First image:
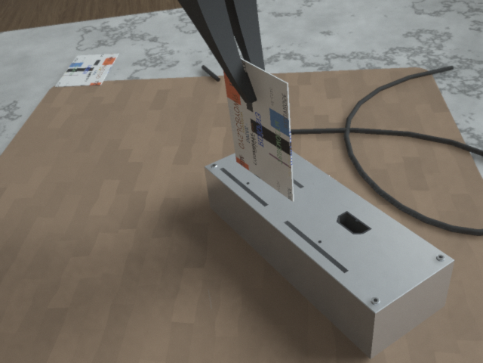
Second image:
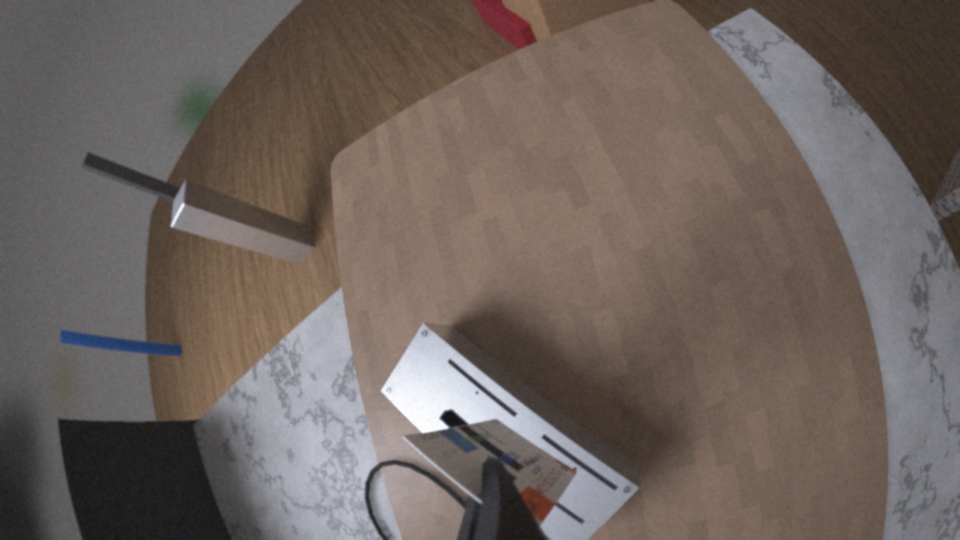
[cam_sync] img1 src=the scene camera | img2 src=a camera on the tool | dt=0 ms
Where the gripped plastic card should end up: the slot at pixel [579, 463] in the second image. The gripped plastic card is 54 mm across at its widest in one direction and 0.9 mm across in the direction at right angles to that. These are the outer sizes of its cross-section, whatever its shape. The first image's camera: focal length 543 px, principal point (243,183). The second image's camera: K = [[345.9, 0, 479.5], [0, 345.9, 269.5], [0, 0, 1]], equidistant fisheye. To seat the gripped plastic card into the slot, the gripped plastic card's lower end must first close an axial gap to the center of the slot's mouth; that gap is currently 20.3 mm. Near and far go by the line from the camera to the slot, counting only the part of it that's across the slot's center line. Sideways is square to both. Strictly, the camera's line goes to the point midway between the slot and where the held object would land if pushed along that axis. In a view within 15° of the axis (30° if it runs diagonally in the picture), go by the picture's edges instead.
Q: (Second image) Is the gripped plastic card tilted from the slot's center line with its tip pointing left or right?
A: right

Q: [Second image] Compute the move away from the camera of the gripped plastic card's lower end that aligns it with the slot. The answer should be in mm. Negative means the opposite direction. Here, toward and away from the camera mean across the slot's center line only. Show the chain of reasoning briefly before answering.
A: The second image: tip at (535,445), slot at (579,463)
The first image: tip at (263,180), slot at (242,186)
Let g be the gap along the axis, d the offset away from the second image's camera, and s the offset to the right in the second image
s ≈ -27.1 mm
In the second image it looks -1.3 mm out along the axis: 0.36 g + 0.92 d + 0.16 s = -1.3
In the first image it looks 2.0 mm out along the axis: 0.8 g + 0.38 d + 0.46 s = 2.0
Solving: g = 20.3 mm, d = -4.6 mm
=> 4.6

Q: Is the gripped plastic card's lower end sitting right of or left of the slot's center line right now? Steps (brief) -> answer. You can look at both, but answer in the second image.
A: Tip at (535,445), slot at (579,463)
Gap along the axis ≈ 20.3 mm
Pushed straight in, it lands at (543,436)
Its miss has a component of 45.0 px left
Scale that way ≈ 1.66 px/mm
Offset = 45.0 / 1.66 = 27.1 mm
=> left

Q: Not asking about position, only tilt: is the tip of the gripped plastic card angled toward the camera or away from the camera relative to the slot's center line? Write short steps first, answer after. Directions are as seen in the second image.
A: Tip at (535,445)
50 mm back along its center line: (502,465)
If it were straight, that would be at (504,479)
The difference has a component of 10.7 px toward the camera
At about 2.12 px/mm, that's 10.7 / 2.12 = 5.0 mm
Its rear end leans asin(5.0 / 50) = 6° that way, so its tip points away from the camera
=> away

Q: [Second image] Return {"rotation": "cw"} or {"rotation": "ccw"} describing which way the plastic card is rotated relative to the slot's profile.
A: {"rotation": "ccw"}

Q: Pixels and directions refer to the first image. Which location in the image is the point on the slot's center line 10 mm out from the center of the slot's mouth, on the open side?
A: (241,174)

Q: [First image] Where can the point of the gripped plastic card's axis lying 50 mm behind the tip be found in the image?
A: (257,118)

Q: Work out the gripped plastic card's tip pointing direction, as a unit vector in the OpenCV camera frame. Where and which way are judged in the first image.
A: [0.10, 0.72, 0.69]

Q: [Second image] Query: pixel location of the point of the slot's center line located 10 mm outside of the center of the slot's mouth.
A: (577,469)

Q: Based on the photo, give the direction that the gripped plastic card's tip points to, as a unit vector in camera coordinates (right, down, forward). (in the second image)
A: [0.41, 0.31, 0.86]

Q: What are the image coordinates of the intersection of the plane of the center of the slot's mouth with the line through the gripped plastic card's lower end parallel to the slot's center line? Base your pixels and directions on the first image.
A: (265,205)

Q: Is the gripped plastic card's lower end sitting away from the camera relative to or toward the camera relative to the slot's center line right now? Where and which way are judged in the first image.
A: toward
